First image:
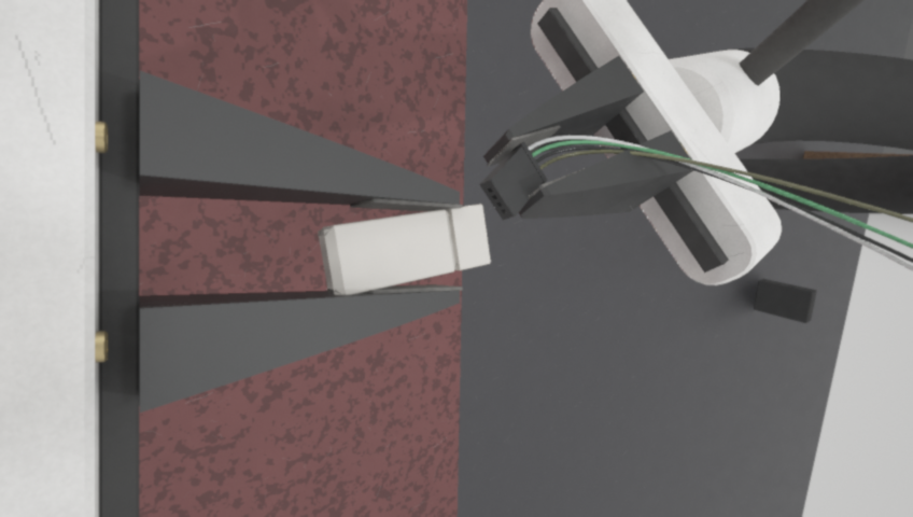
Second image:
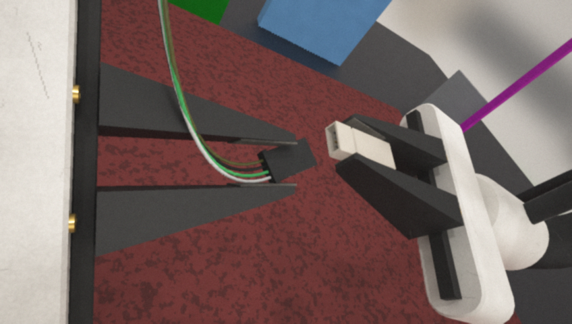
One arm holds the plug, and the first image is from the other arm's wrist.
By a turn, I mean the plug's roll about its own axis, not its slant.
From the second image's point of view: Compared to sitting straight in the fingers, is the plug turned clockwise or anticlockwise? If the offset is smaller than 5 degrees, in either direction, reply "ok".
anticlockwise
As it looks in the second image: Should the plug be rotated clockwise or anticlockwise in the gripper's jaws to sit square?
clockwise
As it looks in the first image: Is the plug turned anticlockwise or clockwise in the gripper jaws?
clockwise
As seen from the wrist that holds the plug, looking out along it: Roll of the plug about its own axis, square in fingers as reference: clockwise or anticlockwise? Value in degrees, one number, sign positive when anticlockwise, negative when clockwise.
+16
